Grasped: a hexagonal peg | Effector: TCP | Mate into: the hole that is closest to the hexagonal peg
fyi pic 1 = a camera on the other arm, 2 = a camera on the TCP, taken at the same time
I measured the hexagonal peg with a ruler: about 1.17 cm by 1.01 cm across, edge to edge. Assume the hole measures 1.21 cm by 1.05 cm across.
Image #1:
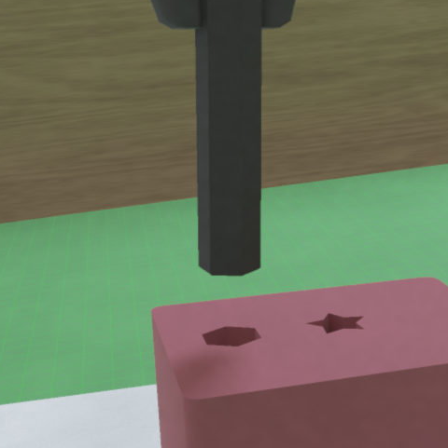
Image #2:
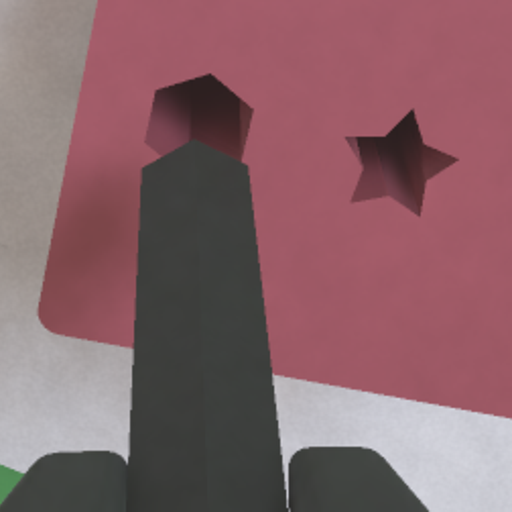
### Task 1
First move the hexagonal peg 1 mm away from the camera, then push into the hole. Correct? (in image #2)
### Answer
No. That move goes the wrong way. Swing the hexagonal peg's back end 2° left, pivoting on its tip. Turn it 13° clockwise, as seen from its back end. Shift the hexagonal peg 1 mm toward the camera. Then push it straight in.
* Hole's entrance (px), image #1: (231, 336)
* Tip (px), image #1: (229, 268)
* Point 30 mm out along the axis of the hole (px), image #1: (223, 183)
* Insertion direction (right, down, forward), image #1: [0.00, 0.97, 0.25]
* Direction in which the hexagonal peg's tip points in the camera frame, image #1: [-0.04, 0.97, 0.26]
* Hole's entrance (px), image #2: (198, 126)
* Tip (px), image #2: (195, 192)
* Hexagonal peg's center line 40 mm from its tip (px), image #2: (204, 458)
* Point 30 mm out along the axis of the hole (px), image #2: (192, 265)
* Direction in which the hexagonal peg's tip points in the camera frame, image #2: [-0.04, -0.34, 0.94]
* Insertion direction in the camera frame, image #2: [0.00, -0.32, 0.95]
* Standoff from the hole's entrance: 14 mm
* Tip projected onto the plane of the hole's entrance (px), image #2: (197, 135)
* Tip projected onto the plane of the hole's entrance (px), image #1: (233, 337)
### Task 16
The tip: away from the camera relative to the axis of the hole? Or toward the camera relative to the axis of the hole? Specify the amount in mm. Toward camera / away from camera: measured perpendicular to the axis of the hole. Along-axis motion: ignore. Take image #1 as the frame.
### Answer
Toward, 1 mm
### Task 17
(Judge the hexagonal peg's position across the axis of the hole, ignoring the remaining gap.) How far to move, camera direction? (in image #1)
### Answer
1 mm away from the camera.
